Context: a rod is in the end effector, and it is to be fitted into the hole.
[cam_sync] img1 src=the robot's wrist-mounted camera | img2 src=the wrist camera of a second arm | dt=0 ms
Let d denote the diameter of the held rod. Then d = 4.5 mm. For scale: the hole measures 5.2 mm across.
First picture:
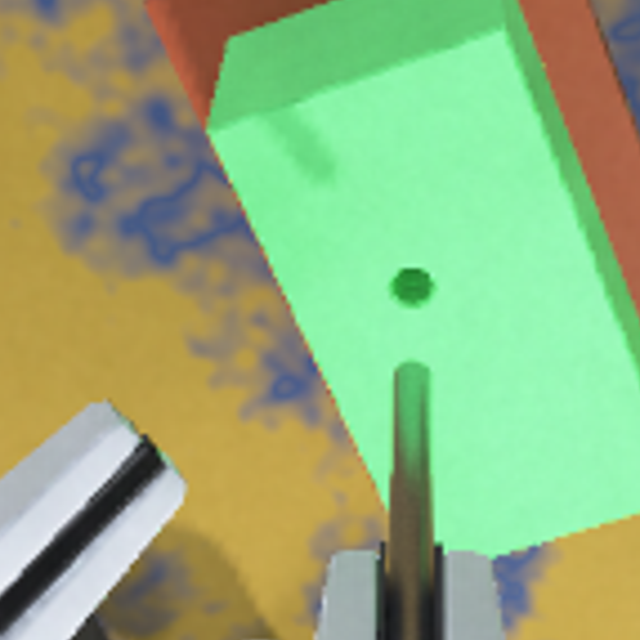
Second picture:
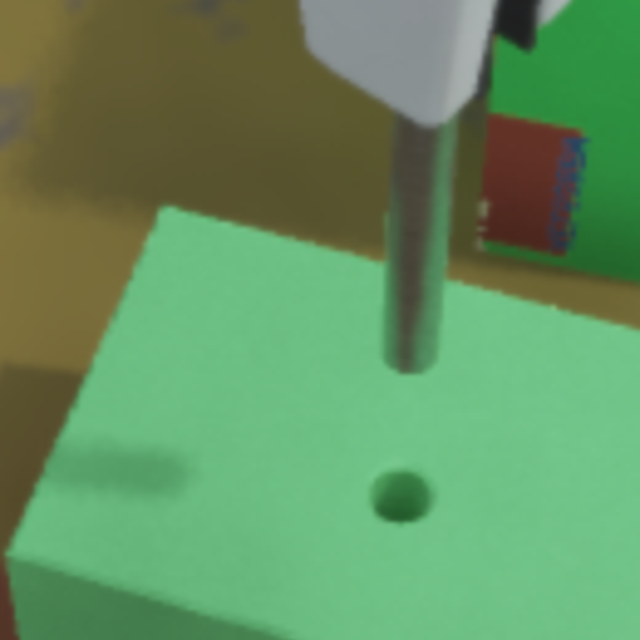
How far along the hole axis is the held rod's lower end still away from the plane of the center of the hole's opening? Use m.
0.0209 m

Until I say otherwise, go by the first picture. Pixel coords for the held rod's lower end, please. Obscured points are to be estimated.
(412, 377)

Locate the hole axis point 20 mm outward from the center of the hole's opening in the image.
(412, 373)

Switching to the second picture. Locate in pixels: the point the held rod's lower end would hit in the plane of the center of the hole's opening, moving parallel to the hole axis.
(399, 492)

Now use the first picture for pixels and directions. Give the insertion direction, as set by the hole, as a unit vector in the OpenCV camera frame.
[0.01, -0.45, 0.90]

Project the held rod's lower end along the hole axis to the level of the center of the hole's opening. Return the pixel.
(412, 287)

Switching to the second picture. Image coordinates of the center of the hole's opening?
(399, 492)

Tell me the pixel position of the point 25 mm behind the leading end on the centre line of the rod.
(423, 146)

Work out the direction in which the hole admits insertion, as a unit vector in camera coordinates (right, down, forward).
[0.02, 0.63, 0.78]

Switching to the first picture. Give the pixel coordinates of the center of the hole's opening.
(412, 287)

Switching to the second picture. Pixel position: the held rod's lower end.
(409, 350)

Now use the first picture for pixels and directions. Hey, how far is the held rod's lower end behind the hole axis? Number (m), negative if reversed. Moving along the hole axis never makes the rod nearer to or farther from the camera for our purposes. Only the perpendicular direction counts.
0.0000

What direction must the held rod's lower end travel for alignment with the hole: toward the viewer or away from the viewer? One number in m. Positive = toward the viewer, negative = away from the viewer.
0.0000

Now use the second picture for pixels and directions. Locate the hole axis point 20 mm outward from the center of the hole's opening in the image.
(409, 356)
